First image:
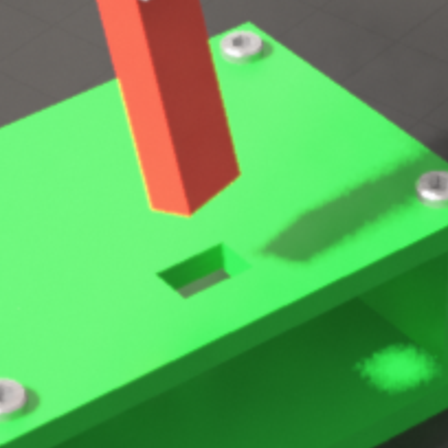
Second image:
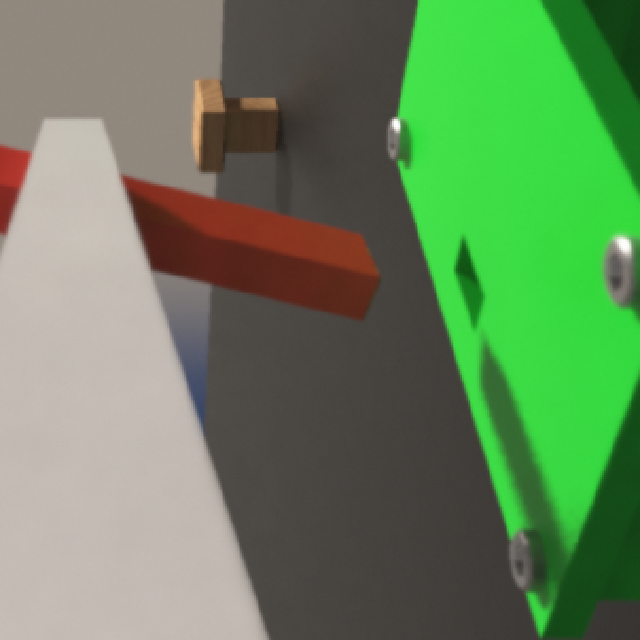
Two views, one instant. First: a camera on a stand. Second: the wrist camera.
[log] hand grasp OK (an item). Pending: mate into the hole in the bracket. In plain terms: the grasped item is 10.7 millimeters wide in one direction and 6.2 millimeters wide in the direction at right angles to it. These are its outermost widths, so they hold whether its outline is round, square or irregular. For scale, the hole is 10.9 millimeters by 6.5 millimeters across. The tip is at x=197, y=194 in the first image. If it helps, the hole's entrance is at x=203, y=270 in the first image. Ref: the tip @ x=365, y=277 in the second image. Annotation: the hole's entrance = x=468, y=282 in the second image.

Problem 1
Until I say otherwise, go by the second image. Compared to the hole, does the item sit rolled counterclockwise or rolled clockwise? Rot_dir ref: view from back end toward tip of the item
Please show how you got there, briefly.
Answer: Across its tip, its midline runs from x=357, y=296 to x=372, y=258
Matched to the hole, that would run from x=356, y=292 to x=373, y=262
So it's rolled about 16° counterclockwise
Answer: counterclockwise
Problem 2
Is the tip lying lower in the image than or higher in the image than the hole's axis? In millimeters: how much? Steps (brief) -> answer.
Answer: Tip at x=365, y=277, hole at x=468, y=282
Gap along the axis ≈ 12.5 mm
Pushed straight in, it lands at x=467, y=277
Its miss has a component of 5.5 px up in the image
Scale that way ≈ 8.27 px/mm
Offset = 5.5 / 8.27 = 0.7 mm
Answer: 0.7 mm higher
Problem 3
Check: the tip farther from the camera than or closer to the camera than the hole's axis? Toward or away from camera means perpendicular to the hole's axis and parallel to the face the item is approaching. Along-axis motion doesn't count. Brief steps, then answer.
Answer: The second image: tip at x=365, y=277, hole at x=468, y=282
The first image: tip at x=197, y=194, hole at x=203, y=270
Let g be the gap along the axis, d the offset away from the second image's camera, and s the offset downward in the second image
s ≈ -0.7 mm
In the second image it looks 12.2 mm out along the axis: 0.96 g + 0.28 d = 12.2
In the first image it looks 9.4 mm out along the axis: 0.78 g - 0.62 d - 0.08 s = 9.4
Solving: g = 12.5 mm, d = 0.7 mm
Answer: farther
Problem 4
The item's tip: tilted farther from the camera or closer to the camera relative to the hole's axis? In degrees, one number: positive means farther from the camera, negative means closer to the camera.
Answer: 8
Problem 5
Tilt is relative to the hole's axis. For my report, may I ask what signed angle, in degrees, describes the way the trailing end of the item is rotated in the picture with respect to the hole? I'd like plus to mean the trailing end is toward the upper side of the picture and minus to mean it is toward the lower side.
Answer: +13°
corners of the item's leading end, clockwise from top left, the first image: x=156, y=210, x=204, y=173, x=238, y=179, x=190, y=217
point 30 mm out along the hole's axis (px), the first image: x=202, y=77
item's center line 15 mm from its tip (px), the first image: x=171, y=89
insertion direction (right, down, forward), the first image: [0.05, 0.83, 0.55]
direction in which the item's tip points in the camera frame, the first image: [0.25, 0.89, 0.38]
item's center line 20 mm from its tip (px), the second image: x=209, y=239
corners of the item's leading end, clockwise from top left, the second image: x=364, y=239, x=381, y=278, x=365, y=317, x=349, y=276
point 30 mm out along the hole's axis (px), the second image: x=223, y=283
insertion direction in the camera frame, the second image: [1.00, 0.00, 0.01]
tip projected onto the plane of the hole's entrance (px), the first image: x=198, y=273
